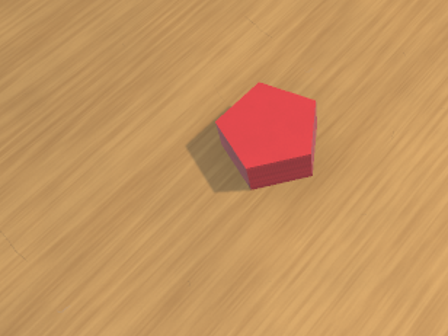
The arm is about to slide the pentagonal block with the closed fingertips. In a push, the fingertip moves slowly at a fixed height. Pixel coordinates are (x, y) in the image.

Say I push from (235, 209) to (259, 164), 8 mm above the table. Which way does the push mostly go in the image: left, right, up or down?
up

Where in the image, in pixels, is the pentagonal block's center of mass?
(271, 136)

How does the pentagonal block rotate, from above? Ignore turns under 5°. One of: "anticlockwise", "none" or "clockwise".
none
